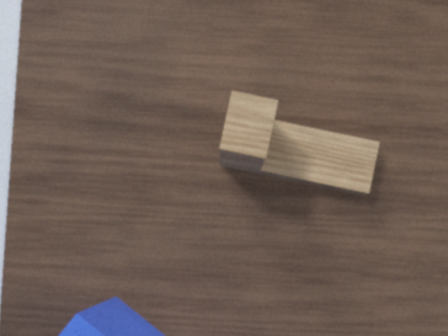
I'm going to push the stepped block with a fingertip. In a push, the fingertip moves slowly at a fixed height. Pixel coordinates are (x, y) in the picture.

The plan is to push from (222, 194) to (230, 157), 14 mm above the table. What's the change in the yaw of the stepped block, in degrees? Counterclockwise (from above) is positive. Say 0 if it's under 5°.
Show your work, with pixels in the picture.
In the picture, it goes mostly up.
The center of mass is at (275, 144).
The push's line passes left of the center of mass.
Pushing up, left of the center of mass, turns it clockwise.
Answer: -9
